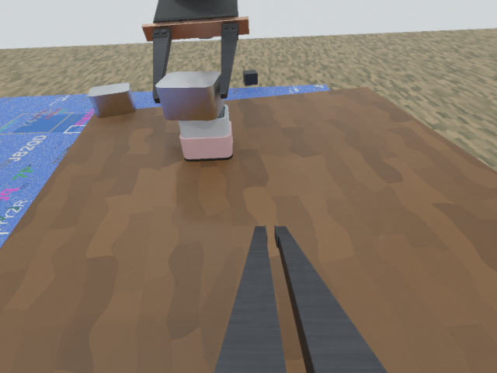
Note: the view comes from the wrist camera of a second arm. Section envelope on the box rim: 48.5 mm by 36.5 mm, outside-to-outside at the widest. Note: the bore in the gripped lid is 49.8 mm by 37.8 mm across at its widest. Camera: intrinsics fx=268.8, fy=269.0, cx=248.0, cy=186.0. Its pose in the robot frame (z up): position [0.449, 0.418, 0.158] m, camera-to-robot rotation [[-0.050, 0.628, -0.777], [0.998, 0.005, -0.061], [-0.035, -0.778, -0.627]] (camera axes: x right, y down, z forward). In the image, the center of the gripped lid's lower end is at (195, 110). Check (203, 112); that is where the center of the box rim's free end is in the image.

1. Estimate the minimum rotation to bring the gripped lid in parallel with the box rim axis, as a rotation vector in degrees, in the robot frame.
[-1, -2, 0]

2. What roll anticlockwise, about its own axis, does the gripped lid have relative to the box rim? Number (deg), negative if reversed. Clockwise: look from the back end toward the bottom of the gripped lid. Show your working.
Across its bottom, its midline runs from (169, 110) to (221, 111)
Matched to the box rim, that would run from (168, 112) to (222, 108)
So it's rolled about 10° clockwise
Final answer: -10

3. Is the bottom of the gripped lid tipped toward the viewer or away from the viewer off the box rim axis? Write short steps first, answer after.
If it were straight, the gripped lid would be seen about 68° from end-on
It's seen about 66° from end-on
Its back end leans 68 - 66 = 2° toward the viewer, so its bottom points away from the viewer
Final answer: Away

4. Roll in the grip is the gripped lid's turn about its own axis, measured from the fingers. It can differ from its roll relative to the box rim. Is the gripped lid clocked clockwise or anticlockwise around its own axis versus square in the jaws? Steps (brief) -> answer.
Across its bottom, its midline runs from (169, 110) to (221, 111)
Square in the fingers, that would run from (168, 112) to (222, 108)
So it's rolled about 10° clockwise
Final answer: Clockwise

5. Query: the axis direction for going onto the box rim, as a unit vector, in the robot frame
[0.00, 0.00, -1.00]
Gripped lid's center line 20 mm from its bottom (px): (191, 91)
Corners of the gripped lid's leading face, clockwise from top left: (176, 101), (225, 102), (216, 121), (162, 120)
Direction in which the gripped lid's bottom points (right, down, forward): [0.06, 0.75, 0.65]
